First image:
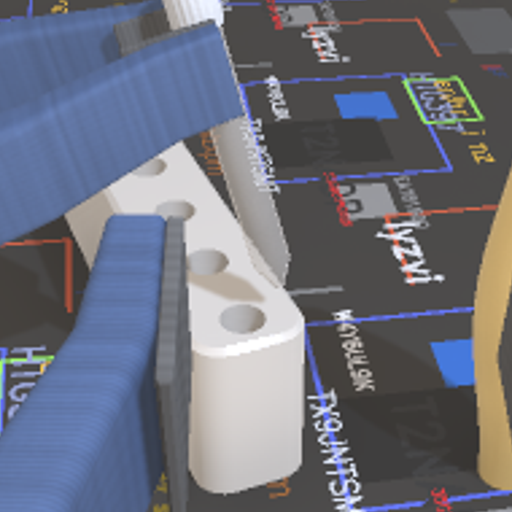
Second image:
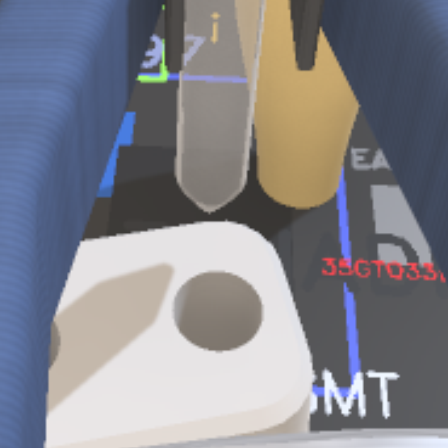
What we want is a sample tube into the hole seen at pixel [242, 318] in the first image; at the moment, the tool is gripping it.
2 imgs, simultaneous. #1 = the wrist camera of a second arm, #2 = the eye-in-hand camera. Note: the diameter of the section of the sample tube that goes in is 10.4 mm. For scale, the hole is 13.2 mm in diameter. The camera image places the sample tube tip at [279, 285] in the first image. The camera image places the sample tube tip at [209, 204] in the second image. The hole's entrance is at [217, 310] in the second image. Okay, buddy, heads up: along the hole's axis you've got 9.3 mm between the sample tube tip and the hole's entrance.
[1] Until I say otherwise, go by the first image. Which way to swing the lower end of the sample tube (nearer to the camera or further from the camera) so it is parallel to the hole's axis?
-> nearer
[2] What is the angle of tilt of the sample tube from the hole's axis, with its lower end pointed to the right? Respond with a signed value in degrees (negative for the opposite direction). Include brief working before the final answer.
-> Lower end at [279, 285]
50 mm back along its center line: [233, 139]
If it were straight, that would be at [280, 129]
The difference has a component of 46.4 px to the left
At about 3.91 px/mm, that's 46.4 / 3.91 = 11.9 mm
Its top leans asin(11.9 / 50) = 14° that way, so its lower end points to the right
So: 14
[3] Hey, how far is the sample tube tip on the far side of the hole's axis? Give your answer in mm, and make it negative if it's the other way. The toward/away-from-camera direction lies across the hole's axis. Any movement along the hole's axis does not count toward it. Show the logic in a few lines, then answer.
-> The first image: lower end at [279, 285], hole at [242, 318]
The second image: lower end at [209, 204], hole at [217, 310]
Let g be the gap along the axis, d the offset away from the first image's camera, and s the offset to the right in the first image
s ≈ 10.3 mm
In the first image it looks 9.2 mm out along the axis: 0.78 g + 0.62 d - 0.01 s = 9.2
In the second image it looks -1.9 mm across the axis (right is positive): -0.99 d + 0.13 s = -1.9
Solving: g = 9.3 mm, d = 3.3 mm
So: 3.3
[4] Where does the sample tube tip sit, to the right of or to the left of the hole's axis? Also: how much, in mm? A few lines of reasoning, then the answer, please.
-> Lower end at [279, 285], hole at [242, 318]
Gap along the axis ≈ 9.3 mm
Pushed straight in, it lands at [279, 311]
Its miss has a component of 36.4 px to the right
Scale that way ≈ 3.55 px/mm
Offset = 36.4 / 3.55 = 10.3 mm
So: right, 10.3 mm
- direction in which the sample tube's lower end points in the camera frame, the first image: [0.22, 0.80, 0.56]
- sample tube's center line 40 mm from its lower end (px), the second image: [220, 45]
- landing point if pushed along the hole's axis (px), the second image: [207, 248]
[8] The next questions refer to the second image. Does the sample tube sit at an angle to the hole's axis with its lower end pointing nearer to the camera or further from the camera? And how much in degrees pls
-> further, 14°
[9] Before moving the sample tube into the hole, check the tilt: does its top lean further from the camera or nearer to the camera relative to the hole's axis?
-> nearer
